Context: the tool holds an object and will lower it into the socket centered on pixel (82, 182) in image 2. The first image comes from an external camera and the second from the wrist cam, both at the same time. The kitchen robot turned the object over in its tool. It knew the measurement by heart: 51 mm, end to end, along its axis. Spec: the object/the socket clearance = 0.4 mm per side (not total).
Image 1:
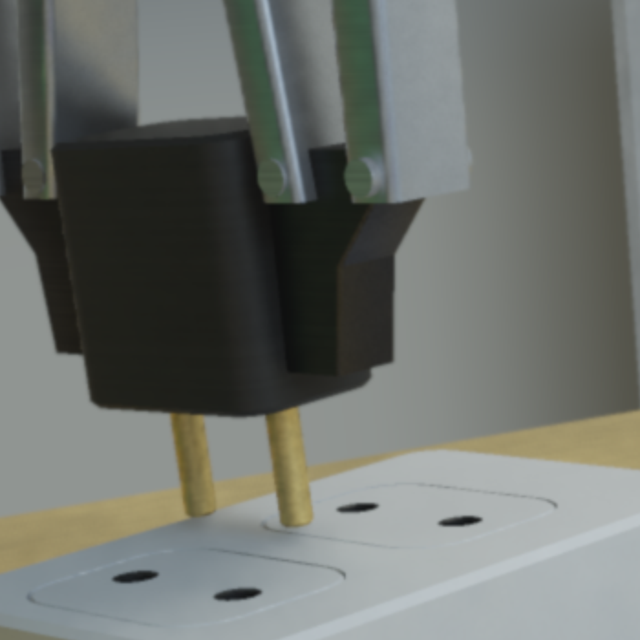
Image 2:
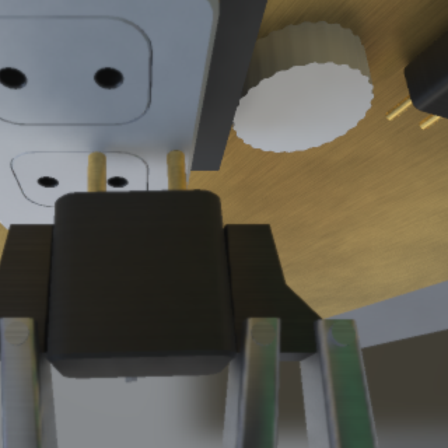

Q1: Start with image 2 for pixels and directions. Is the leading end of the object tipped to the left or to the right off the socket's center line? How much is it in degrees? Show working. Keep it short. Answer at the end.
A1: Leading end at (136, 154)
50 mm back along its center line: (141, 361)
If it were straight, that would be at (135, 362)
The difference has a component of 5.6 px to the right
At about 4.91 px/mm, that's 5.6 / 4.91 = 1.1 mm
Its back end leans asin(1.1 / 50) = 1° that way, so its leading end points to the left
Answer: Left, 1°
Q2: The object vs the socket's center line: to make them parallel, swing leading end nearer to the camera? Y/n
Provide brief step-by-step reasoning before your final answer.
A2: If it were straight, the object would be seen about 55° from end-on
It's seen about 54° from end-on
Its back end leans 55 - 54 = 1° nearer to the camera, so its leading end points further from the camera
Answer: Yes
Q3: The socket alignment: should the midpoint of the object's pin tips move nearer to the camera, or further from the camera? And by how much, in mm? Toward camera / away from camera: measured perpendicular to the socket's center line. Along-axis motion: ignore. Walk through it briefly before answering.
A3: Image 2: leading end at (136, 154), socket at (82, 182)
Image 1: leading end at (248, 519), socket at (408, 514)
Let g be the gap along the axis, d the offset away from image 2's camera, and s the offset to the right in image 2
s ≈ 13.5 mm
In image 2 it looks -7.5 mm out along the axis: 0.86 g + 0.51 d - 0.03 s = -7.5
In image 1 it looks -20.9 mm across the axis (right is positive): 0.77 d - 0.64 s = -20.9
Solving: g = 1.2 mm, d = -15.9 mm
Answer: Further, 15.9 mm
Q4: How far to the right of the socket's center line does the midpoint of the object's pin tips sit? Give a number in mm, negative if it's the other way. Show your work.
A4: Leading end at (136, 154), socket at (82, 182)
Gap along the axis ≈ 1.3 mm
Pushed straight in, it lands at (136, 150)
Its miss has a component of 52.4 px to the right
Scale that way ≈ 3.88 px/mm
Offset = 52.4 / 3.88 = 13.5 mm
Answer: 13.5
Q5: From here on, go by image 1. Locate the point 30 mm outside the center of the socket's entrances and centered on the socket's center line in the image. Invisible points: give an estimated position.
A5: (386, 288)
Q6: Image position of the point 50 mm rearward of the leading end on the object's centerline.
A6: (193, 138)
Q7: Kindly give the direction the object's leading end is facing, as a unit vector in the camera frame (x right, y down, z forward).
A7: [0.12, 0.97, 0.23]
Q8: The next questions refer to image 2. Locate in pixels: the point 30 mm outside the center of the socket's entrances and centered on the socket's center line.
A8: (77, 286)
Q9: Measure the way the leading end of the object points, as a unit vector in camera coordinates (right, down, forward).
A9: [-0.02, -0.92, 0.38]
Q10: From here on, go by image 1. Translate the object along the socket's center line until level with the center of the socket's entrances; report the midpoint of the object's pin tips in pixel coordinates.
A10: (249, 529)
